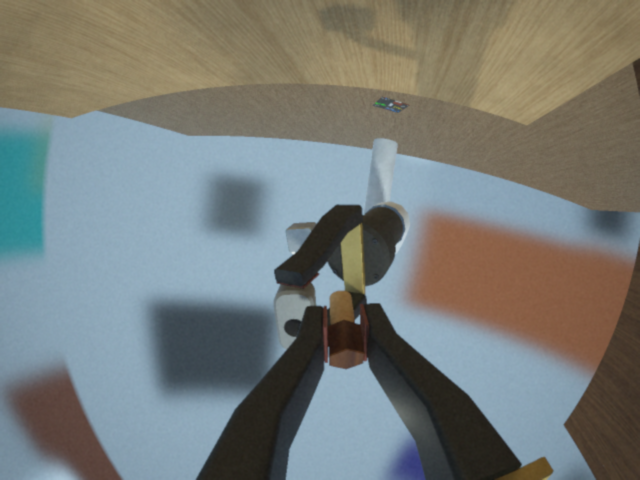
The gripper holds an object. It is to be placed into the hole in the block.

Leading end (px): (340, 298)
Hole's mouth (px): (294, 328)
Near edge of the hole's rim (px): (294, 318)
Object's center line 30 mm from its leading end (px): (345, 343)
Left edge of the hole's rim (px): (283, 327)
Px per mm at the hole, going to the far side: 1.4
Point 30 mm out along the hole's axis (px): (288, 359)
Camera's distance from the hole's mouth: 16.0 cm
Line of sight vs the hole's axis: 33°
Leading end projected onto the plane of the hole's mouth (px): (339, 294)
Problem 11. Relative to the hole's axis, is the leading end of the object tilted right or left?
Left
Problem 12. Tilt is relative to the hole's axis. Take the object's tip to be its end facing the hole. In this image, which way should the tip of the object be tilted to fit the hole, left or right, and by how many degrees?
Right, 4 degrees
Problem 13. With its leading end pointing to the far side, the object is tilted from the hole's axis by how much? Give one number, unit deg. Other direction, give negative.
-19
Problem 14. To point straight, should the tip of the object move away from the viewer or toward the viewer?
away
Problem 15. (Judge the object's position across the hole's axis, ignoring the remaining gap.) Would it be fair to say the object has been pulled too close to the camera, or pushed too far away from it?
pulled
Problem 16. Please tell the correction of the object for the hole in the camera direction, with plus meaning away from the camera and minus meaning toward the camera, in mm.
+24.9 mm
